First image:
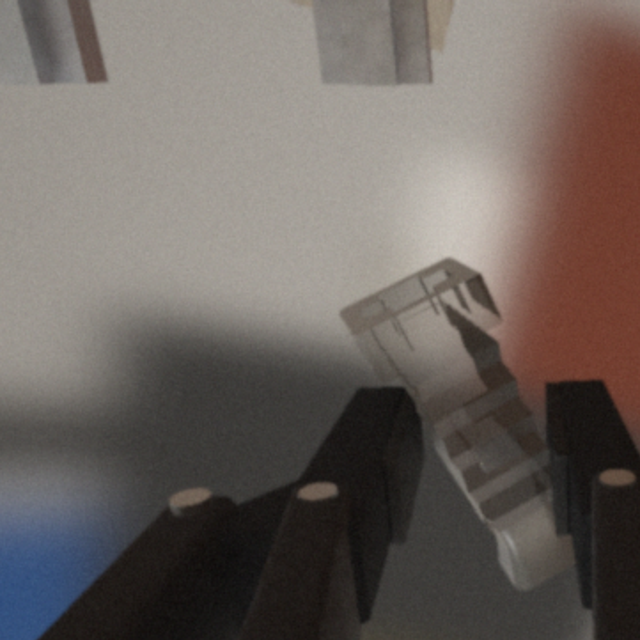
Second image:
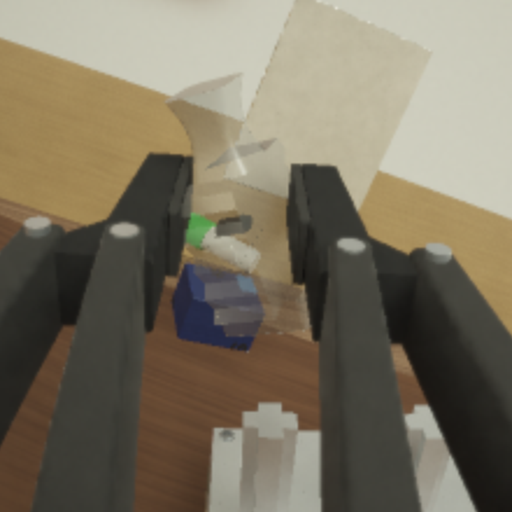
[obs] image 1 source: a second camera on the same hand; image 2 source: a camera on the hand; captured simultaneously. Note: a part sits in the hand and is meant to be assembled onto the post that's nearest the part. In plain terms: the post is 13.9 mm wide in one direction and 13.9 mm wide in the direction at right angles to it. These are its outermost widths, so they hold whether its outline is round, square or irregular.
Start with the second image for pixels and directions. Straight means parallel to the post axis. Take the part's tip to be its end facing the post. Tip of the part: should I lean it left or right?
Left.
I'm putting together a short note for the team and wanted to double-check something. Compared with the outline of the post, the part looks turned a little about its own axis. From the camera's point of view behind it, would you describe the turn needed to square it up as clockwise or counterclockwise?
Counterclockwise
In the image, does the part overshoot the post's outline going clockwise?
Yes.
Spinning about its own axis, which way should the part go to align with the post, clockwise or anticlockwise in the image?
It should go anticlockwise.
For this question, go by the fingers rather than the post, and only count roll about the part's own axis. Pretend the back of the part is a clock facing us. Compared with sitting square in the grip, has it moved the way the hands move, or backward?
It has moved the way the hands move, 19°.
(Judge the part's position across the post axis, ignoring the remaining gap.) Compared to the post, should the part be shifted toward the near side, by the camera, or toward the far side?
Toward the near side, 5.0 mm.
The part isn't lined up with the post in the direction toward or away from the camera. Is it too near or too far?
Too far
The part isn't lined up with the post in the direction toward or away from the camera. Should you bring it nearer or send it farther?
Nearer
